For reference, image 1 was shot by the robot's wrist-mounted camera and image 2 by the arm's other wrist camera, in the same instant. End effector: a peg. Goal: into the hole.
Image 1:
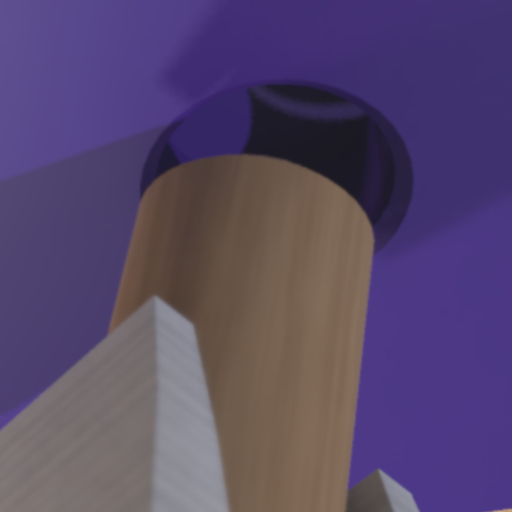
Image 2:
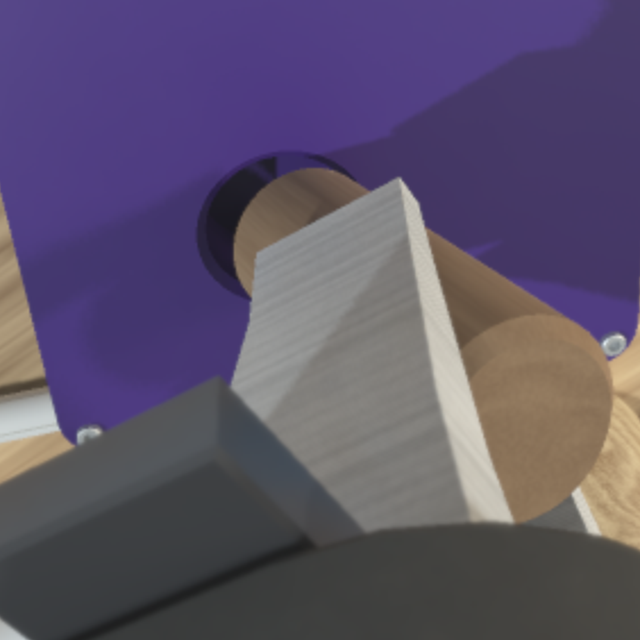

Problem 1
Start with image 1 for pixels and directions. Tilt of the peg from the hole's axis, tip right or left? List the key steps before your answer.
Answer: Tip at (255, 220)
20 mm back along its center line: (230, 364)
If it were straight, that would be at (266, 342)
The difference has a component of 39.6 px left
At about 9.71 px/mm, that's 39.6 / 9.71 = 4.1 mm
Its back end leans asin(4.1 / 20) = 12° that way, so its tip points right
Answer: right

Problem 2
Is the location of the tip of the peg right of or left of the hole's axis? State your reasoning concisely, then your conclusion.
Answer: Tip at (255, 220), hole at (274, 191)
Gap along the axis ≈ 4.1 mm
Pushed straight in, it lands at (253, 198)
Its miss has a component of 21.6 px left
Scale that way ≈ 8.72 px/mm
Offset = 21.6 / 8.72 = 2.5 mm
Answer: left

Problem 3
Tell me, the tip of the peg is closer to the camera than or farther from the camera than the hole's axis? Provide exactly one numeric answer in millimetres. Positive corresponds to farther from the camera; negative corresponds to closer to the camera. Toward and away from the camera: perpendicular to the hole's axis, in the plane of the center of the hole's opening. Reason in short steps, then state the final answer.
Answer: Image 1: tip at (255, 220), hole at (274, 191)
Image 2: tip at (302, 238), hole at (283, 229)
Let g be the gap along the axis, d the offset away from image 1's camera, and s the offset to the right in image 1
s ≈ -2.5 mm
In image 1 it looks 3.0 mm out along the axis: 0.62 g + 0.79 d + 0.01 s = 3.0
In image 2 it looks 2.4 mm out along the axis: 0.53 g - 0.8 d - 0.28 s = 2.4
Solving: g = 4.1 mm, d = 0.6 mm
Answer: 0.6

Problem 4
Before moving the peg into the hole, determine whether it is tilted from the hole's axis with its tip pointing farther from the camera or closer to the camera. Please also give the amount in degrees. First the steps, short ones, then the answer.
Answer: Tip at (255, 220)
20 mm back along its center line: (230, 364)
If it were straight, that would be at (266, 342)
The difference has a component of 25.2 px farther from the camera
At about 6.89 px/mm, that's 25.2 / 6.89 = 3.7 mm
Its back end leans asin(3.7 / 20) = 11° that way, so its tip points closer to the camera
Answer: closer, 11 degrees

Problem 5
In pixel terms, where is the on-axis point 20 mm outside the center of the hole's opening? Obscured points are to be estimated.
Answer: (287, 308)

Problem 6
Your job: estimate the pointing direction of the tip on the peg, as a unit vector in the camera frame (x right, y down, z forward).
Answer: [0.26, -0.75, 0.61]

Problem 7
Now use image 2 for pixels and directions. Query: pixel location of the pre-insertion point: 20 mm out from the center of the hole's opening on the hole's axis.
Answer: (304, 293)

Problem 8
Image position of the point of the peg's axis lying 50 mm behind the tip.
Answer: (455, 370)

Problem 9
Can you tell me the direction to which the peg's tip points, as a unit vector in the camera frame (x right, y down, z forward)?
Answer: [-0.33, -0.20, 0.92]

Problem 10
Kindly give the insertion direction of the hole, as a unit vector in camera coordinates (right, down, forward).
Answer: [-0.12, -0.39, 0.91]

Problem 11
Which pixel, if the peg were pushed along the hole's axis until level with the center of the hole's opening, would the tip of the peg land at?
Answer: (297, 226)

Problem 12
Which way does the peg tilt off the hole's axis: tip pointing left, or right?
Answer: left

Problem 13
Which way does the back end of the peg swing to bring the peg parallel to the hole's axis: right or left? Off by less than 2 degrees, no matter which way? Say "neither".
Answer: left
